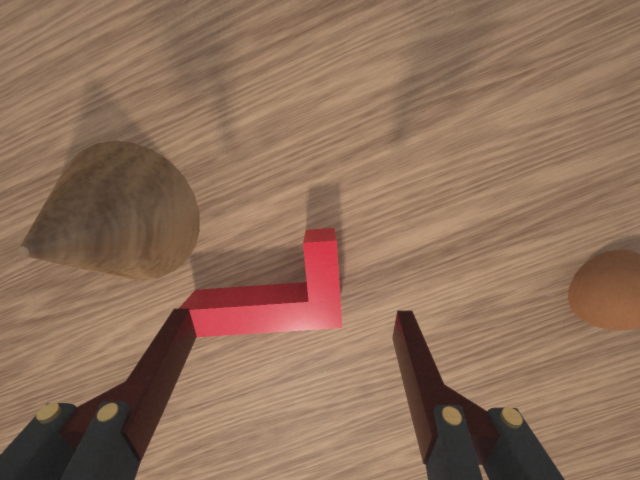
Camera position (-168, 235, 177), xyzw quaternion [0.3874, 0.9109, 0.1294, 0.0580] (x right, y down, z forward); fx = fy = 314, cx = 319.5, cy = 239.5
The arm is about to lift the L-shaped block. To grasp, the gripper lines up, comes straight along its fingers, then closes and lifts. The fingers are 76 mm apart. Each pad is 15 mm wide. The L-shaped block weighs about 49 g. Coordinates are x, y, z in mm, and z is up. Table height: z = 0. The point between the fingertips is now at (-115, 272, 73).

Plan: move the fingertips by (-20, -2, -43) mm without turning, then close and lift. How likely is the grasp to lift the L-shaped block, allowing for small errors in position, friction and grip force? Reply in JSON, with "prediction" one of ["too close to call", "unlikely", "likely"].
{"prediction": "unlikely"}

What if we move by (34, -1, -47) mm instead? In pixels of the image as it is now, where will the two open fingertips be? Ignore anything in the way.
(187, 315) and (327, 316)

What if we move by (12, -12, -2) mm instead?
(151, 321) and (349, 323)
